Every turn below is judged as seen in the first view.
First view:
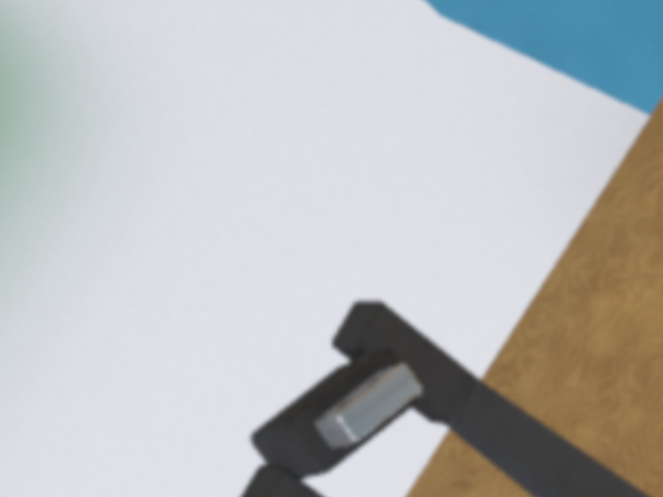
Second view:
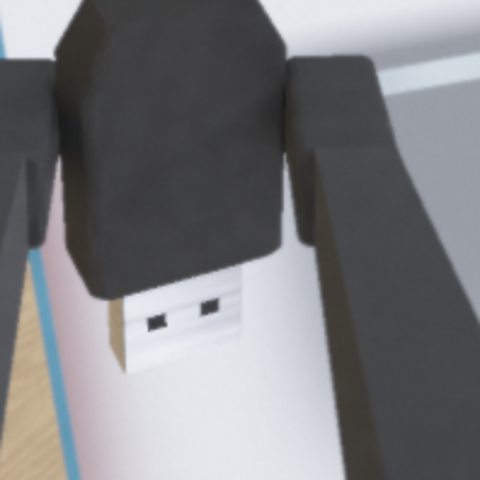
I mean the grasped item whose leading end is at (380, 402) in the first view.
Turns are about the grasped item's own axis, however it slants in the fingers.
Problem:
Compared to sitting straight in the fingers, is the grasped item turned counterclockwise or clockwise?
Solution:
Clockwise
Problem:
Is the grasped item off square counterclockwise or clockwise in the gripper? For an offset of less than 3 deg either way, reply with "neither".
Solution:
Clockwise
